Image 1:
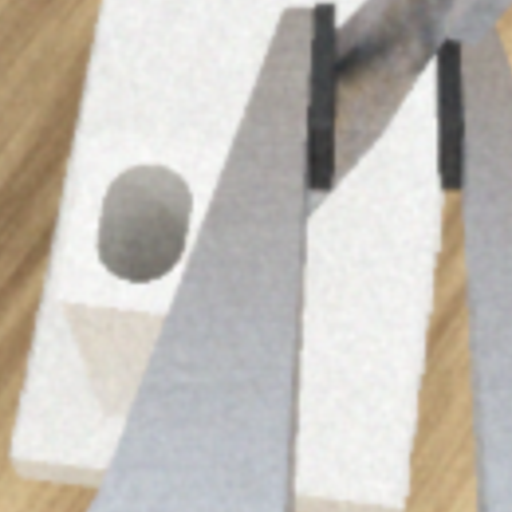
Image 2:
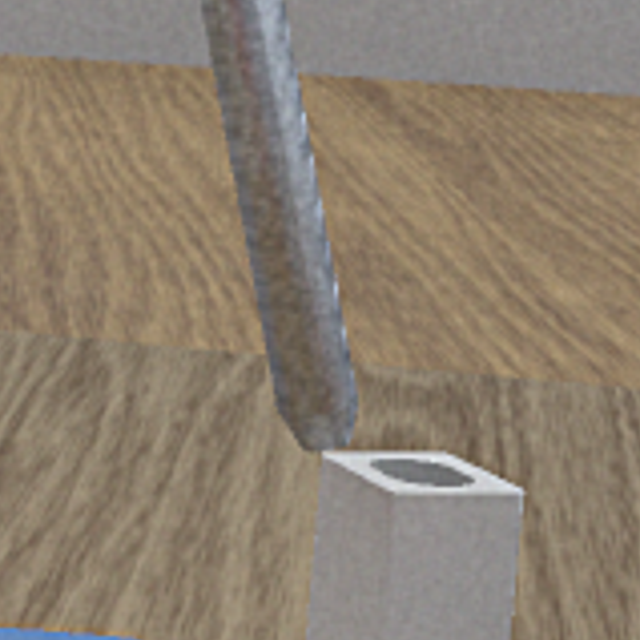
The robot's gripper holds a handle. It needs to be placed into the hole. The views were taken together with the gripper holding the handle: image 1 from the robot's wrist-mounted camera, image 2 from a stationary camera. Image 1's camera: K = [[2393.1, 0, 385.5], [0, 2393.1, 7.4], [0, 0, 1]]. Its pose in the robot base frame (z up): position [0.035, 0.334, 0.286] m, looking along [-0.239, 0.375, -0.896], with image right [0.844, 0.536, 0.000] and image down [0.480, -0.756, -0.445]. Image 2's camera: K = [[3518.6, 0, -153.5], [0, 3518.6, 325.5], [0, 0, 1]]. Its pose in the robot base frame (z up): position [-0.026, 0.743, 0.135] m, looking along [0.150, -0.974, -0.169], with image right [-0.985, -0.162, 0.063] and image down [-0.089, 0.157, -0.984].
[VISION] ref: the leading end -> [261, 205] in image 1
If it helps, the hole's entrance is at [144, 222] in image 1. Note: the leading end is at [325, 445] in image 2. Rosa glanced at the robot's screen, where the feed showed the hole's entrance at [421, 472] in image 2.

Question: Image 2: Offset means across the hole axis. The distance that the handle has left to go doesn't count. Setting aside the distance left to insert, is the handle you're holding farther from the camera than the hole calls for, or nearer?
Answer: Nearer
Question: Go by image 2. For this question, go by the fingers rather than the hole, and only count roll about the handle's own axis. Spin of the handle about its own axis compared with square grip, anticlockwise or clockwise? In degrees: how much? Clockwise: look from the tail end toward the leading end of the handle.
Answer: 15° clockwise
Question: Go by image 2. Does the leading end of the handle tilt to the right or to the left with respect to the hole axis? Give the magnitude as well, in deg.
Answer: 15° right
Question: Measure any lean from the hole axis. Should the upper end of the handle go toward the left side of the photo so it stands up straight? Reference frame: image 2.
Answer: No
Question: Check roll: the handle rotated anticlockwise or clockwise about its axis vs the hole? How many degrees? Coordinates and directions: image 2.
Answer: 7° clockwise
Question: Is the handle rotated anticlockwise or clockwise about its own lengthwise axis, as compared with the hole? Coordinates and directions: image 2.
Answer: Clockwise
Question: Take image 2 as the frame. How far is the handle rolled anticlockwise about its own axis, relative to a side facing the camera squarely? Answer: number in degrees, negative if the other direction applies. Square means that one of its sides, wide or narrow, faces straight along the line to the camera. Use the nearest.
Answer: 15
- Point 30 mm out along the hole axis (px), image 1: [113, 97]
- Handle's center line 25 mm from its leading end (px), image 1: [308, 145]
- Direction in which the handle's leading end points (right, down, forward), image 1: [-0.21, 0.29, 0.93]
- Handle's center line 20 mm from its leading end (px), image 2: [288, 247]
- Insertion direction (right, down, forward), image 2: [-0.06, 0.98, 0.17]
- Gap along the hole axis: 3.1 mm
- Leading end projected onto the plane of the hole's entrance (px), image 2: [322, 476]
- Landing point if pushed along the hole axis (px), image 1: [263, 217]
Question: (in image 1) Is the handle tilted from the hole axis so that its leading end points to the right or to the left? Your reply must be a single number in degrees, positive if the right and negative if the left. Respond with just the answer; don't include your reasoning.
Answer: -10
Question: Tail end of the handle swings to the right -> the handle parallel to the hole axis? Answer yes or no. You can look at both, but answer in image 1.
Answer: No
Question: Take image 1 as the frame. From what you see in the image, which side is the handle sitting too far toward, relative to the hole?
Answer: The right
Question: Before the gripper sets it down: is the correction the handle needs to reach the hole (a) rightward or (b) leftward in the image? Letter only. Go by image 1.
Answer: b
